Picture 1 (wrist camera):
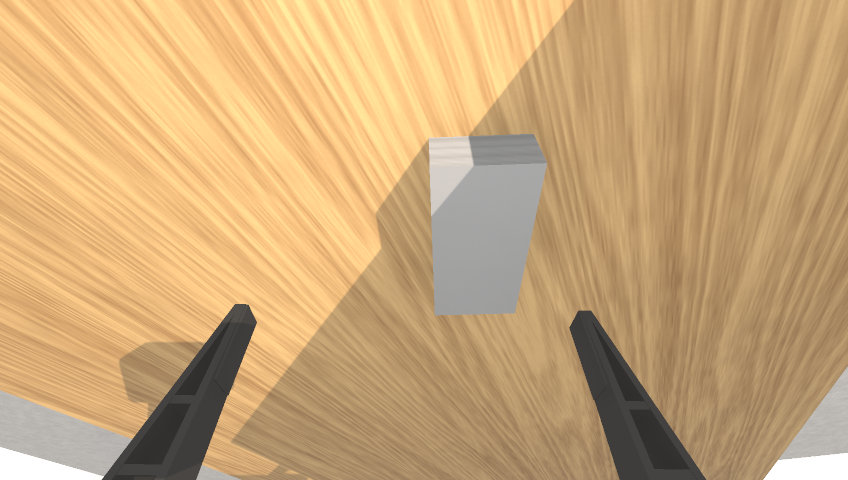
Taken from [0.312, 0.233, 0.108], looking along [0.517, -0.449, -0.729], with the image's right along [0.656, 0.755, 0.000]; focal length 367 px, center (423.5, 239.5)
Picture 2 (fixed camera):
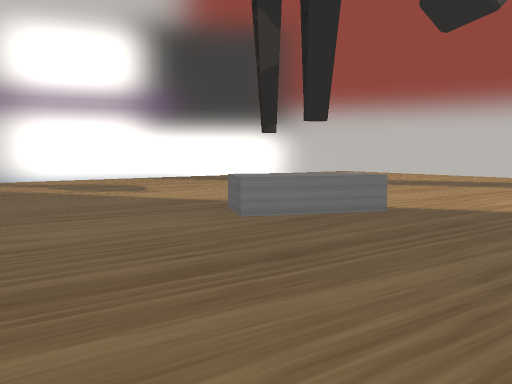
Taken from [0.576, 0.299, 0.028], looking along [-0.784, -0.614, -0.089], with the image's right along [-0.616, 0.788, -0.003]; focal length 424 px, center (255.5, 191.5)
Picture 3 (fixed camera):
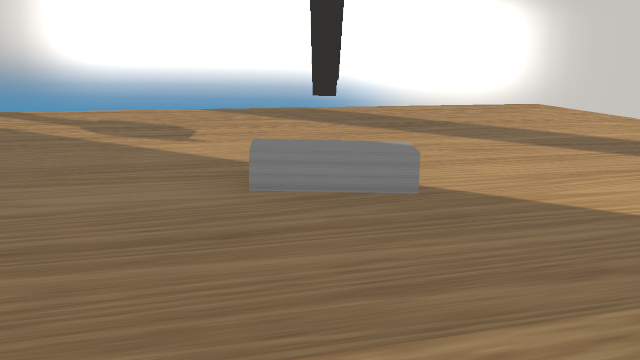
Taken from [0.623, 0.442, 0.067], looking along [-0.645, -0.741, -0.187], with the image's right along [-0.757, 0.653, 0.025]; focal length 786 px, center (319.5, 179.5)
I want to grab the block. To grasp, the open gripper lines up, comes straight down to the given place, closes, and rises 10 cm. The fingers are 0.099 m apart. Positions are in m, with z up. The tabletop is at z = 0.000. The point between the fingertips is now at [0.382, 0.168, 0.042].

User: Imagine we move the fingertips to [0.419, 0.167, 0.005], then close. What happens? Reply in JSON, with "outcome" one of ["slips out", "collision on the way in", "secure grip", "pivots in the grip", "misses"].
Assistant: {"outcome": "secure grip"}
